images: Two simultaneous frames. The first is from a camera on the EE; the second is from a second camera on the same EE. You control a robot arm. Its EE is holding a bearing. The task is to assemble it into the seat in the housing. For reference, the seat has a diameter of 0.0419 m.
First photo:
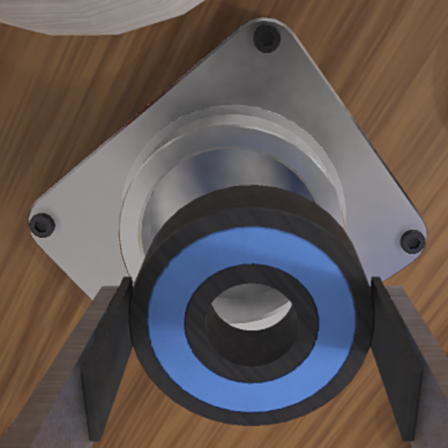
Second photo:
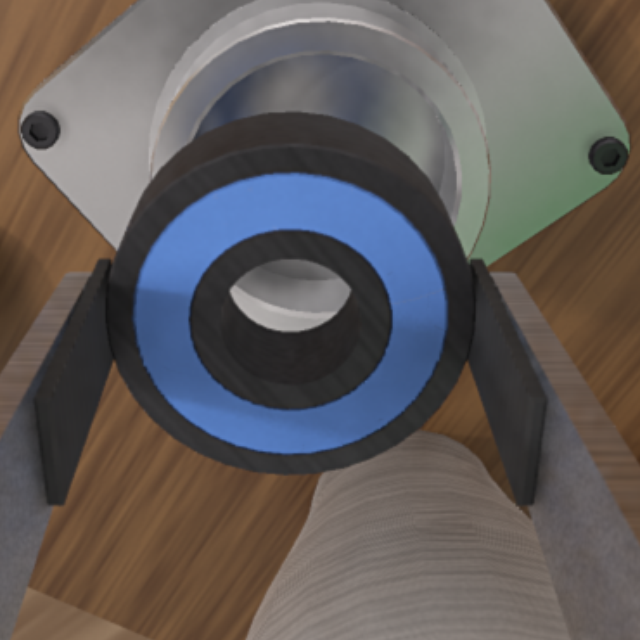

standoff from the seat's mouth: 29.8 mm
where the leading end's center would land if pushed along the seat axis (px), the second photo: (290, 194)
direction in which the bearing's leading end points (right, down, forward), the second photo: [0.00, -0.42, 0.91]
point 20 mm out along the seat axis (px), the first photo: (229, 273)

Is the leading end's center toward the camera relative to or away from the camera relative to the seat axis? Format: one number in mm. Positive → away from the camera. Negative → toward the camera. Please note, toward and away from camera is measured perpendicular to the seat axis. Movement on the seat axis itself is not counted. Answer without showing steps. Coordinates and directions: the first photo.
-0.4
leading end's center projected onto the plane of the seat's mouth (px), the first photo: (251, 239)
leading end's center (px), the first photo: (251, 293)
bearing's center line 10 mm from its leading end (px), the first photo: (251, 317)
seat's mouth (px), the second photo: (320, 192)
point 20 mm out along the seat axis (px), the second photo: (324, 243)
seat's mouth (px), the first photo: (231, 240)

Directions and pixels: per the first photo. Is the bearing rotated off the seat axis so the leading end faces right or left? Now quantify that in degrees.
0°
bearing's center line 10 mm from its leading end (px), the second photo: (290, 311)
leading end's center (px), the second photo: (290, 275)
